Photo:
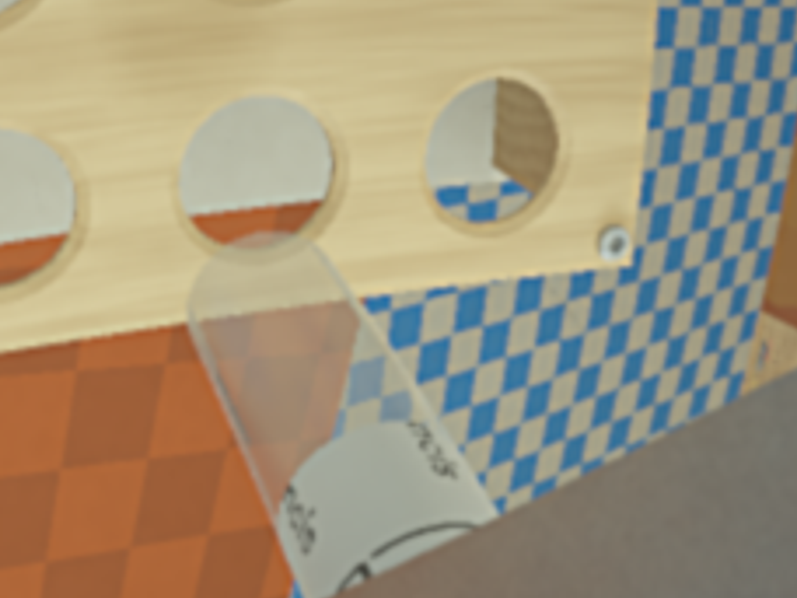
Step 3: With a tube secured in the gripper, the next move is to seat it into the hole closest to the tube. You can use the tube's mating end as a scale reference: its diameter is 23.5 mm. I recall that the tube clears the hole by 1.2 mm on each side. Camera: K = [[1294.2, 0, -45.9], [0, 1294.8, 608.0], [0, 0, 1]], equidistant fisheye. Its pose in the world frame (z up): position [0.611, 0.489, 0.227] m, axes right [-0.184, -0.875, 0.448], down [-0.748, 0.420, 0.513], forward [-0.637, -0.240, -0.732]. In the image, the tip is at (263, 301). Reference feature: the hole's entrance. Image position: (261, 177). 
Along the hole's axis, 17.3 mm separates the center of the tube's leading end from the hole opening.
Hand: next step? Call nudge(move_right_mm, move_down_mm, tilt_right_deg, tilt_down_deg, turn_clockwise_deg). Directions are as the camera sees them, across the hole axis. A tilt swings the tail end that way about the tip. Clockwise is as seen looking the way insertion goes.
nudge(4.9, -13.1, 4, -4, 0)

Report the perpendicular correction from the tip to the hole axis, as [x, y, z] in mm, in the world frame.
[12.0, -7.0, 2.0]

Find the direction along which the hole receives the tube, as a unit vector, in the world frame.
[-0.02, -0.31, -0.95]

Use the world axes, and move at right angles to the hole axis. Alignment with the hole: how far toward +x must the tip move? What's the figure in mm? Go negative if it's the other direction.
12.0
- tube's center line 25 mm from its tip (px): (314, 392)
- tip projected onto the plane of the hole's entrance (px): (224, 256)
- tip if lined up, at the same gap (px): (304, 217)
